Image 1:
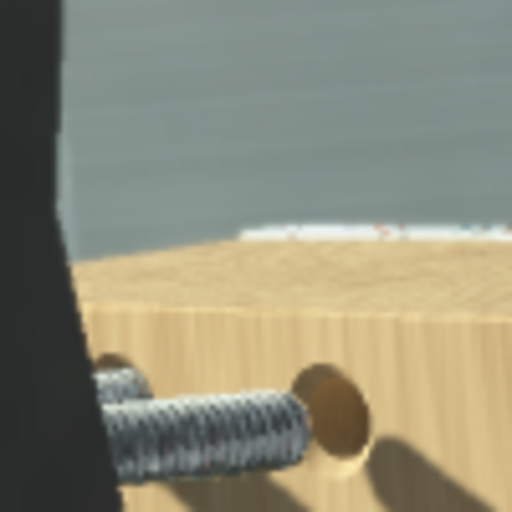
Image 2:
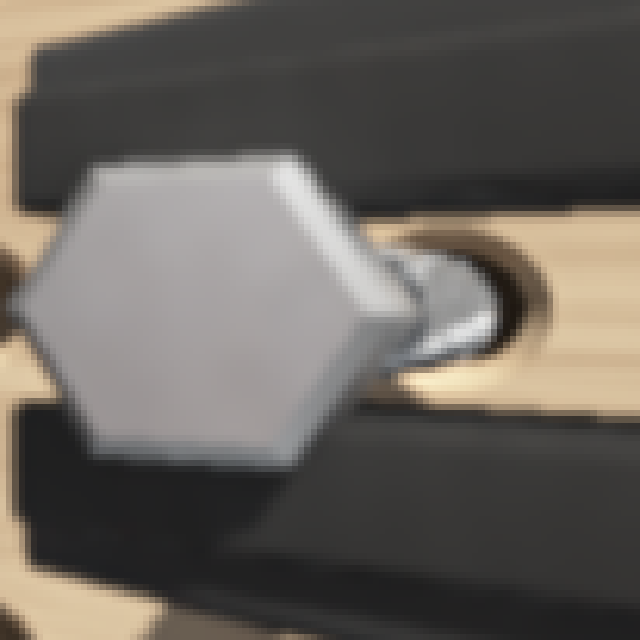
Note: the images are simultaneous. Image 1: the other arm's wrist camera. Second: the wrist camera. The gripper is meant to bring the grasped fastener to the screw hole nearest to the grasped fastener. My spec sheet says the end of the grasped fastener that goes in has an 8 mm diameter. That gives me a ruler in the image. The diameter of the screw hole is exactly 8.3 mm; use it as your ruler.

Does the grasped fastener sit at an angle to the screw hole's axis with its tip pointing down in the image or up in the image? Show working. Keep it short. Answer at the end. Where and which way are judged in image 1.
Tip at (285, 429)
20 mm back along its center line: (126, 444)
If it were straight, that would be at (133, 460)
The difference has a component of 17.0 px up in the image
At about 10.77 px/mm, that's 17.0 / 10.77 = 1.6 mm
Its tail end leans asin(1.6 / 20) = 5° that way, so its tip points down in the image
Final answer: Down
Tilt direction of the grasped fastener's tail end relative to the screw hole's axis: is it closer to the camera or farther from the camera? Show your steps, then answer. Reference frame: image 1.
Tip at (285, 429)
20 mm back along its center line: (126, 444)
If it were straight, that would be at (133, 460)
The difference has a component of 4.5 px farther from the camera
At about 7.1 px/mm, that's 4.5 / 7.1 = 0.6 mm
Its tail end leans asin(0.6 / 20) = 2° that way, so its tip points closer to the camera
Final answer: Farther
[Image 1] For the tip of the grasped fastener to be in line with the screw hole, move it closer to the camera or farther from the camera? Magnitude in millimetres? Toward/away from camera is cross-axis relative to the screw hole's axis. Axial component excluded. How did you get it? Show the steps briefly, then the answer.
Image 1: tip at (285, 429), screw hole at (328, 421)
Image 2: tip at (421, 312), screw hole at (444, 309)
Let g be the gap along the axis, d the offset away from image 1's camera, and s the offset downward in image 1
s ≈ 0.0 mm
In image 1 it looks 4.2 mm out along the axis: 0.71 g + 0.71 d = 4.2
In image 2 it looks 0.0 mm across the axis (down is positive): -1.0 d - 0.02 s = 0.0
Solving: g = 5.9 mm, d = 0.0 mm
Final answer: 0.0 mm
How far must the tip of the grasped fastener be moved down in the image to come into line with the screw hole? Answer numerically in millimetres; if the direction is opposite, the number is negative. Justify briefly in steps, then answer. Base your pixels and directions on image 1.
Tip at (285, 429), screw hole at (328, 421)
Gap along the axis ≈ 5.9 mm
Pushed straight in, it lands at (328, 420)
Its miss has a component of 0.2 px up in the image
Scale that way ≈ 10.24 px/mm
Offset = 0.2 / 10.24 = 0.0 mm
Final answer: 0.0
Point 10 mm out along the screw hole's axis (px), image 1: (255, 436)
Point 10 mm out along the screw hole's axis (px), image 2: (403, 315)
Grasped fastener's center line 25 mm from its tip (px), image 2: (337, 312)
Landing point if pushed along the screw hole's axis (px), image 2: (445, 308)
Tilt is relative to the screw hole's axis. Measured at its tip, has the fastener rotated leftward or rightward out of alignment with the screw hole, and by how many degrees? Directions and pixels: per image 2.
Leftward, 4°
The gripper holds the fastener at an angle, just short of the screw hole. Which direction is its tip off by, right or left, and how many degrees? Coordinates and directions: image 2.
Left, 4 degrees
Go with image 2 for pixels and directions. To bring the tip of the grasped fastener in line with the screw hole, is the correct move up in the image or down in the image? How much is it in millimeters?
0.0 mm
